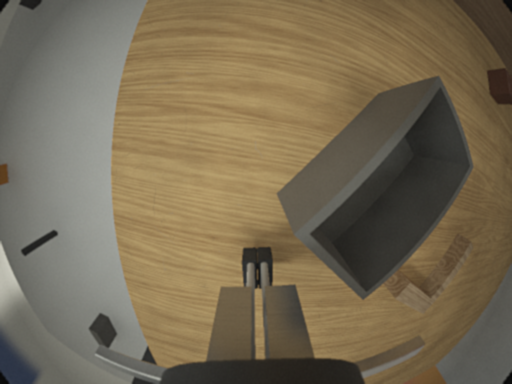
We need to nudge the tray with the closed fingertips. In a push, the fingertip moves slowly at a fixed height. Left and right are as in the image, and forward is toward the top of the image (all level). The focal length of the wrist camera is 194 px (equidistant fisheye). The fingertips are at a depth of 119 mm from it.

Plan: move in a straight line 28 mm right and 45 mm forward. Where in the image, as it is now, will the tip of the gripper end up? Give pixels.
(306, 193)

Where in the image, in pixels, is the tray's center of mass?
(378, 178)

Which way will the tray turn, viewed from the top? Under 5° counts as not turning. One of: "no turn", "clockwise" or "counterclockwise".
clockwise
